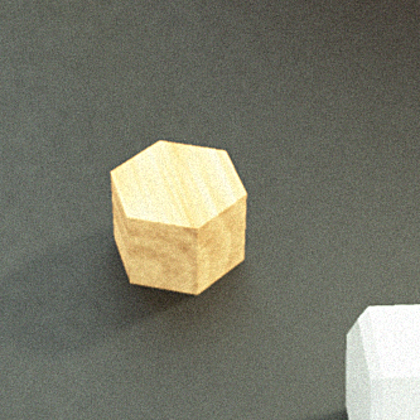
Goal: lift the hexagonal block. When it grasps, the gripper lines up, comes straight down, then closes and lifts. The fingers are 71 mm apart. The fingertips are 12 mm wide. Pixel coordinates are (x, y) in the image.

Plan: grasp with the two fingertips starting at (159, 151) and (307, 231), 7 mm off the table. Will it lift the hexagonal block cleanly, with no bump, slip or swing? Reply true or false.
false
